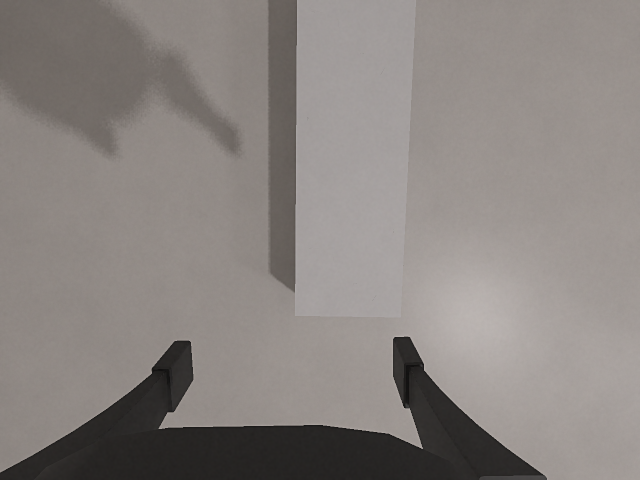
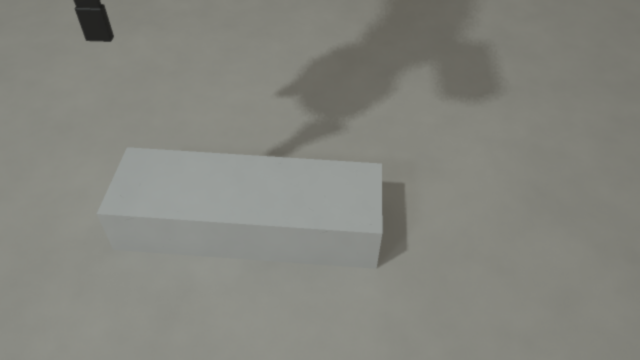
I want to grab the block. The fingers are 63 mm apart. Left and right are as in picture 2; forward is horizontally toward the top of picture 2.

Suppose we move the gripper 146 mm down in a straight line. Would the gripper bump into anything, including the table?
Yes.
